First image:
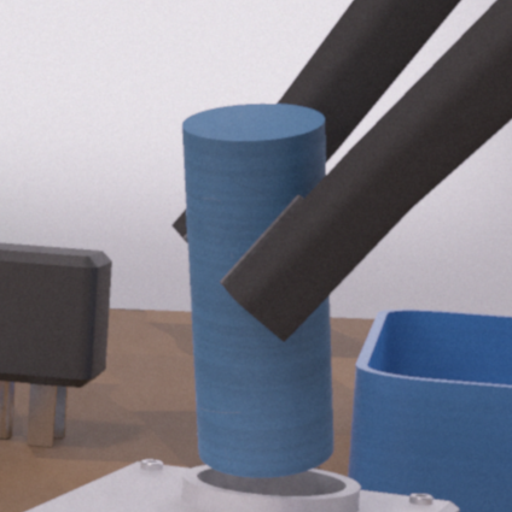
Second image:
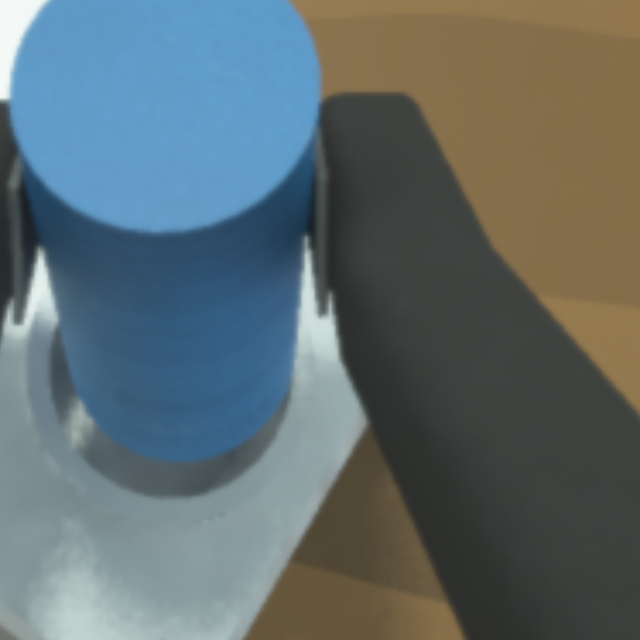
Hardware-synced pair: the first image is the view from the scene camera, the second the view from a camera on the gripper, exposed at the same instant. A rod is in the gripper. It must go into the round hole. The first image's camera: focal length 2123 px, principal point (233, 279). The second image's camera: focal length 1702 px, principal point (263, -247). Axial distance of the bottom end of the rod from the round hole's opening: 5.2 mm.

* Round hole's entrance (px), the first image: (271, 480)
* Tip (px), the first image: (266, 449)
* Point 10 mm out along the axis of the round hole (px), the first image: (275, 420)
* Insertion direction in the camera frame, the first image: [-0.06, 0.99, 0.10]
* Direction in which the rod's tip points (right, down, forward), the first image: [0.04, 0.94, 0.33]
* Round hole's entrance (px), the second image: (173, 364)
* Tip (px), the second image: (182, 342)
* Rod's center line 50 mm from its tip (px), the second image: (167, 116)
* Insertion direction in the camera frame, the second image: [-0.22, 0.46, 0.86]
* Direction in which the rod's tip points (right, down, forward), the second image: [-0.02, 0.61, 0.79]
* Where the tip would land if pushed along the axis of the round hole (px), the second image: (173, 351)
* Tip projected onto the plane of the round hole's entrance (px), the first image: (264, 480)
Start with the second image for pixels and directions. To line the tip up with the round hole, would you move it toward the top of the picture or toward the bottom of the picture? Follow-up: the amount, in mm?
Down, 1.3 mm
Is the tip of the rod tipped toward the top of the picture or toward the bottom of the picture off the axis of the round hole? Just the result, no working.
Down
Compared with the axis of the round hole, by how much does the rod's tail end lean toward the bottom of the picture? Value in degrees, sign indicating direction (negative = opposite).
-9.3
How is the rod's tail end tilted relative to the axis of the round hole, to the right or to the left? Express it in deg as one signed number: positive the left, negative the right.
11.4
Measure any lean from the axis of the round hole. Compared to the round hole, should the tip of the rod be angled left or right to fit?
Left.
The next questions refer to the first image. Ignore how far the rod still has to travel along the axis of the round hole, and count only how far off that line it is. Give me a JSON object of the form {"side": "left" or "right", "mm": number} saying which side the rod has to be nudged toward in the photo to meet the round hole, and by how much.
{"side": "right", "mm": 1.2}
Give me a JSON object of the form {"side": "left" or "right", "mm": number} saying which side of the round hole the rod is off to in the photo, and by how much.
{"side": "left", "mm": 1.2}
